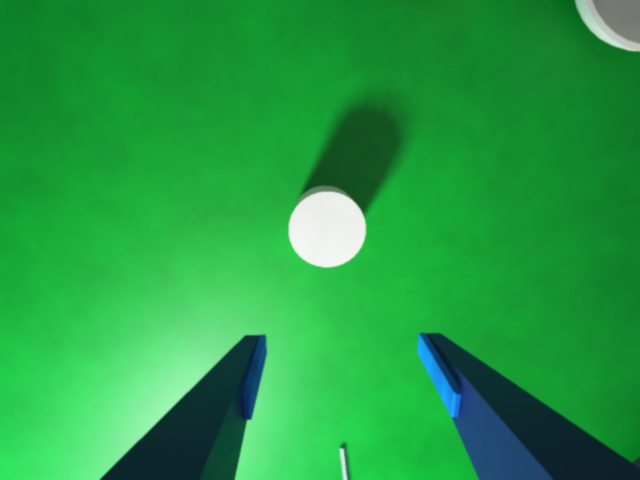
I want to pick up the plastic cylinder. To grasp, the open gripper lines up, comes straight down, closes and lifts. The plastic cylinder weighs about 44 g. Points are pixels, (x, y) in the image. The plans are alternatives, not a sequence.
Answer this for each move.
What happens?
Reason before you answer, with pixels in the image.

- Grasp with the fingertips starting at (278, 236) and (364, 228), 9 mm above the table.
Way in: clear.
The fingers overlap it by 26 mm from their tips.
Width at the pads: 40 mm
Once gripped, the pads press on it about 10° from head-on.
Weight: about 44 g
Center of mass: (326, 223), 7 mm horizontally from the middle of where it's gripped
The pads can hold that.
Answer: It's held firmly, and lifts cleanly.

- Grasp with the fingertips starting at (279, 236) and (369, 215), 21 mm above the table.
Way in: clear.
The fingers overlap it by 14 mm from their tips.
Width at the pads: 41 mm
Once gripped, the pads press on it head-on.
Weight: about 44 g
Center of mass: (326, 223), 0 mm horizontally from the middle of where it's gripped
The pads can hold that.
Answer: It's held firmly, and lifts cleanly.

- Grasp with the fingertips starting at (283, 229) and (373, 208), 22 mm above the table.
Way in: clear.
The fingers overlap it by 14 mm from their tips.
Width at the pads: 42 mm
Once gripped, the pads press on it head-on.
Weight: about 44 g
Center of mass: (326, 223), 3 mm horizontally from the middle of where it's gripped
The pads can hold that.
Answer: It's held firmly, and lifts cleanly.

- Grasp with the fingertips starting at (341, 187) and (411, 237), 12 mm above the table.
Way in: a finger hits the plastic cylinder at (342, 194).
Answer: A finger hits the plastic cylinder on the way in.

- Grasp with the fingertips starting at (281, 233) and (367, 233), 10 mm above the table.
Way in: clear.
The fingers overlap it by 25 mm from their tips.
Width at the pads: 40 mm
Once gripped, the pads press on it about 10° from head-on.
Weight: about 44 g
Center of mass: (326, 223), 8 mm horizontally from the middle of where it's gripped
The pads can hold that.
Answer: It's held firmly, and lifts cleanly.

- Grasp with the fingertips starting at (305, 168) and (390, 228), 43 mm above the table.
Way in: clear.
Between the pads: nothing. They close 8 mm short of it.
Answer: The fingers miss it, and close on air.
